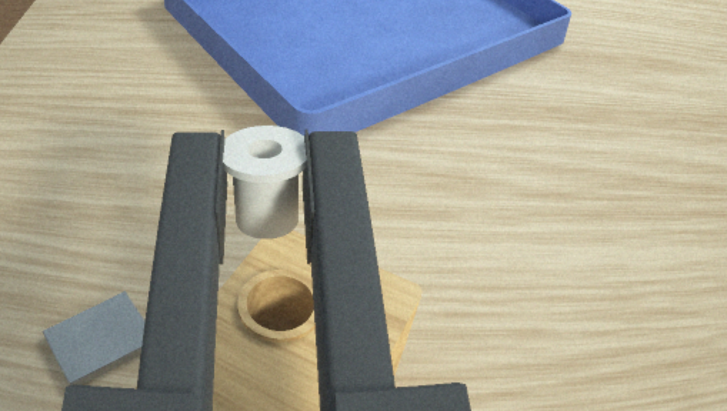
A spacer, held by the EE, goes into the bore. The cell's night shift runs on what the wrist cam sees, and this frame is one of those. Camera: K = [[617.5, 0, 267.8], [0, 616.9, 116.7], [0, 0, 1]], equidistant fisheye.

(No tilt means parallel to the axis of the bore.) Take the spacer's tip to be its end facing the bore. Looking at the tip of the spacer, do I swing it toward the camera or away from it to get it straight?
Away
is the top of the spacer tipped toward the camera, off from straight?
no
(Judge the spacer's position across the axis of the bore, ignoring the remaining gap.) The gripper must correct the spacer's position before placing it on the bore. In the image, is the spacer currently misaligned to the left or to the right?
To the left
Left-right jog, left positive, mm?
-3.5 mm
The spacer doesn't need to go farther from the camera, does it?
No, it doesn't.
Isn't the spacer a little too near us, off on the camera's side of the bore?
No
